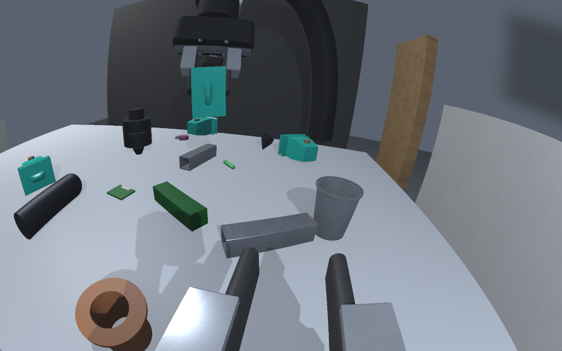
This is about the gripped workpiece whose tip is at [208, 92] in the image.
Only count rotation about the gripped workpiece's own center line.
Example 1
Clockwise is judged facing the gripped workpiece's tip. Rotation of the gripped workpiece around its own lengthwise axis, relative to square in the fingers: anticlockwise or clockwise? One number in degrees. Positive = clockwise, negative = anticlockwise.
-5
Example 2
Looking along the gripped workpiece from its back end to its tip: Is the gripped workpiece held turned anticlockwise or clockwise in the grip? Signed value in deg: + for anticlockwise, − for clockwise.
-5
